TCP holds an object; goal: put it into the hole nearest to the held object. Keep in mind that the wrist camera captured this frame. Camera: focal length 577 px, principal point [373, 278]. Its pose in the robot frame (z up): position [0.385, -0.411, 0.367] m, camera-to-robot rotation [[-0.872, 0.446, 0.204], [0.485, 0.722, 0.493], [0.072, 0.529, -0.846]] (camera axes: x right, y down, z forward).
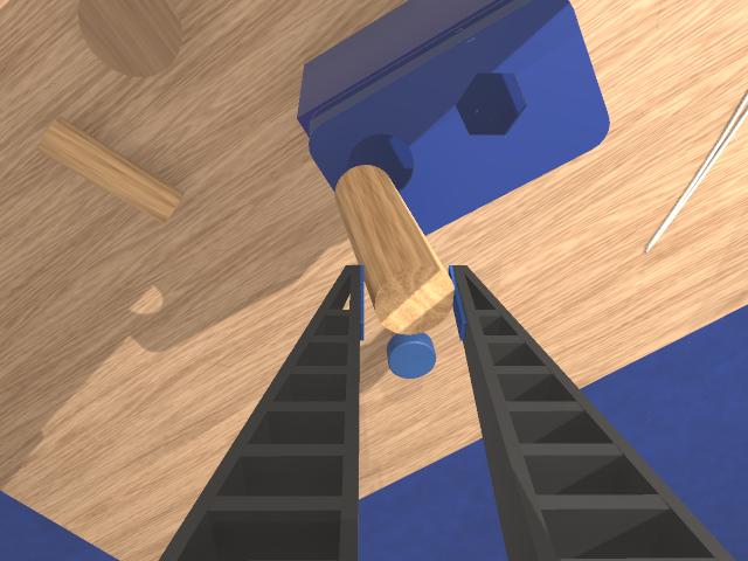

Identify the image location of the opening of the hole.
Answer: [380, 166]
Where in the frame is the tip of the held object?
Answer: [364, 193]
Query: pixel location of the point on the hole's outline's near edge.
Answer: [375, 134]
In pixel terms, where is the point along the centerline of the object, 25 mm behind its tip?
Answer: [376, 219]
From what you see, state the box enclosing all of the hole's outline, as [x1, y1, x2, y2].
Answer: [347, 134, 414, 197]
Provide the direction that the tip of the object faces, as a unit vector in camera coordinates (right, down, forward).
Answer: [-0.20, -0.51, 0.84]
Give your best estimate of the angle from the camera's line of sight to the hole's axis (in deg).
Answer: 22°
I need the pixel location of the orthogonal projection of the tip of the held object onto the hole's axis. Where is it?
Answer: [382, 174]
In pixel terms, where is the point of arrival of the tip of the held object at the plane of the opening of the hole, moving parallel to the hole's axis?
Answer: [362, 185]
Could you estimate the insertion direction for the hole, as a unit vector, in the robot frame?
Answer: [0.00, 0.00, -1.00]
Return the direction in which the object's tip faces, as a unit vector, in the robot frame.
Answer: [0.12, -0.05, -0.99]
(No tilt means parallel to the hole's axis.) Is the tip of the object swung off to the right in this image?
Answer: No.
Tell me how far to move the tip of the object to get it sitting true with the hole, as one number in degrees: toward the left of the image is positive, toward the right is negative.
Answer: -7°
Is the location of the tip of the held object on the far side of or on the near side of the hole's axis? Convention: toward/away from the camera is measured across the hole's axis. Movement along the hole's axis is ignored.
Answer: Far side
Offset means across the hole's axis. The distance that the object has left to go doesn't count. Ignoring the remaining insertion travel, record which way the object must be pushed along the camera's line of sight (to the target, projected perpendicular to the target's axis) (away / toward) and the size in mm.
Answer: Toward, 6.5 mm
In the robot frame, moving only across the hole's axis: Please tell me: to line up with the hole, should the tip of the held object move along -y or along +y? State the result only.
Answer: -y
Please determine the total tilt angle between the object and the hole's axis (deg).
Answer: 7°
